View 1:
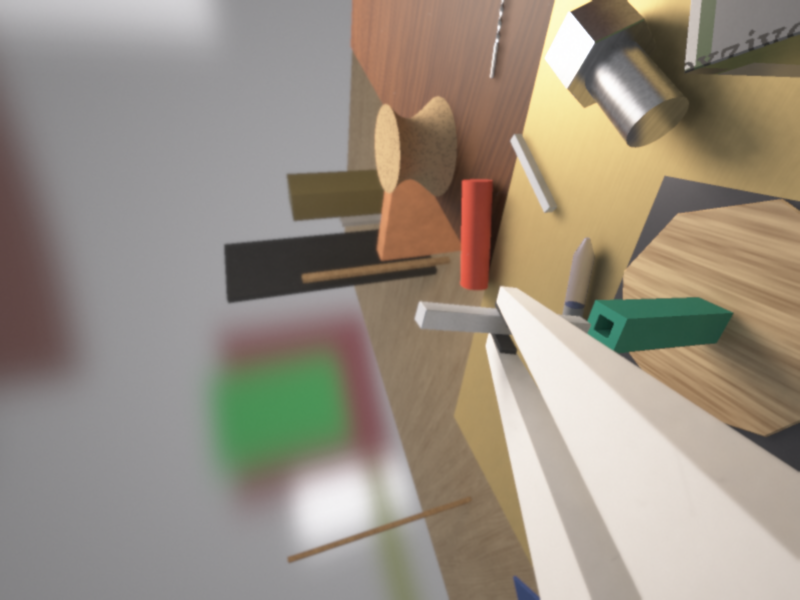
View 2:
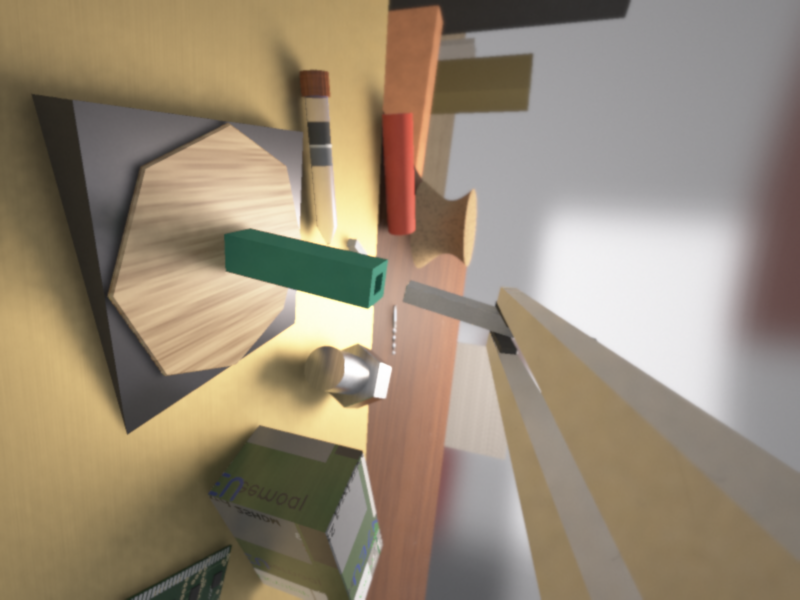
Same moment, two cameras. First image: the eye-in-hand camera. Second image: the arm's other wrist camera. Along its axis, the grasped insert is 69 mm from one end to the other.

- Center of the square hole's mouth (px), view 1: (603, 326)
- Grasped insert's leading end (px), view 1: (582, 328)
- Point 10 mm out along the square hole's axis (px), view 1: (584, 327)
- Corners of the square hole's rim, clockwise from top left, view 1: (599, 314), (614, 323), (607, 339), (593, 329)
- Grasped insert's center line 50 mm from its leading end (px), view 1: (470, 319)
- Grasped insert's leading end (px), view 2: (406, 290)
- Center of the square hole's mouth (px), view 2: (378, 283)
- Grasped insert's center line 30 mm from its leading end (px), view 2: (484, 315)
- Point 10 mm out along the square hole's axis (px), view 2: (403, 289)
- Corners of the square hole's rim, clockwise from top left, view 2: (375, 277), (383, 272), (380, 290), (373, 295)
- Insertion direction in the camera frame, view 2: [-0.94, -0.24, 0.25]
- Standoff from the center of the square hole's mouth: 11.4 mm
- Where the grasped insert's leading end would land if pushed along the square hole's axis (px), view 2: (378, 283)
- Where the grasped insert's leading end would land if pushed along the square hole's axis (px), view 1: (603, 326)
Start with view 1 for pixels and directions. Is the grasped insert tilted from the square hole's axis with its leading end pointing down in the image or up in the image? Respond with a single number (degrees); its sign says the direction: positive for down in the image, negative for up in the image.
6.5
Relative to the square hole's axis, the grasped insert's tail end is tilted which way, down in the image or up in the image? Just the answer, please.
Up
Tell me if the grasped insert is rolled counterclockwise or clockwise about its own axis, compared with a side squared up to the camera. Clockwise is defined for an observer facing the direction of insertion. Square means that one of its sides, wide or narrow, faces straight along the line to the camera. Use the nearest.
Clockwise
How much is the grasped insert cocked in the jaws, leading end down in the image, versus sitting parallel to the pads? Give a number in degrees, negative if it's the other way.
5.6
